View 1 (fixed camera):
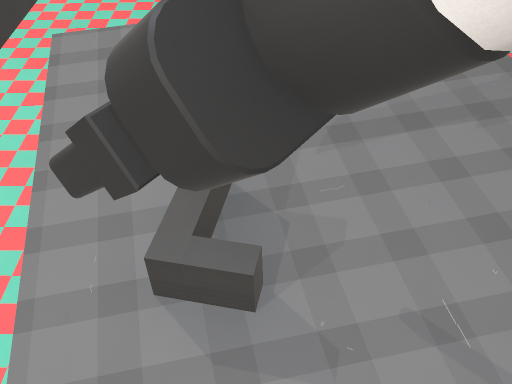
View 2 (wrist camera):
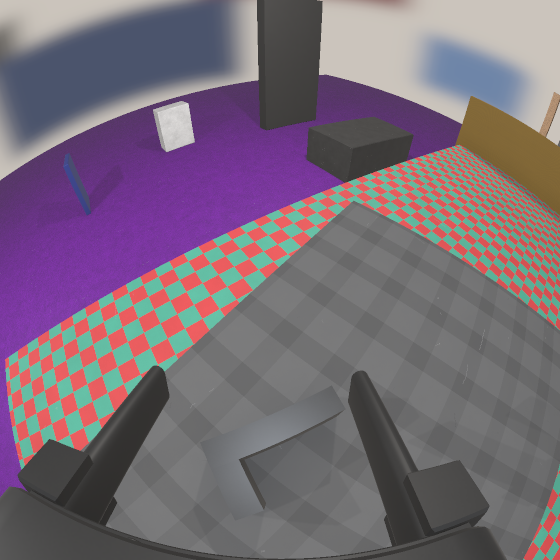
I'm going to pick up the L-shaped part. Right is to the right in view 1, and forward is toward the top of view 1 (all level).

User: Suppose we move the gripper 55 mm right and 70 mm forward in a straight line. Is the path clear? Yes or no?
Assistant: Yes
